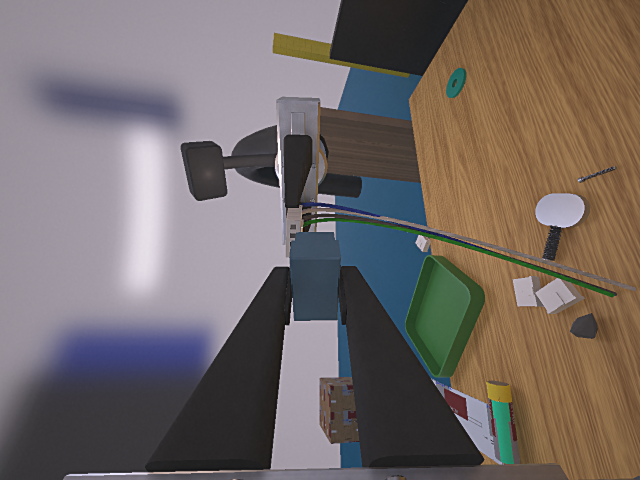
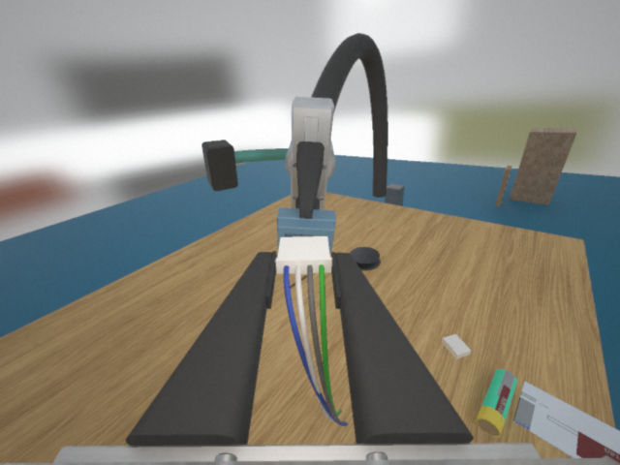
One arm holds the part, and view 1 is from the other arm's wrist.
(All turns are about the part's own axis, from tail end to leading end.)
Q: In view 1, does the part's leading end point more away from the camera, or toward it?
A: Toward
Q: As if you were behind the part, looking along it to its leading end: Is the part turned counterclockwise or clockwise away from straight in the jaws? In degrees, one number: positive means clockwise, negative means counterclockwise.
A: -2
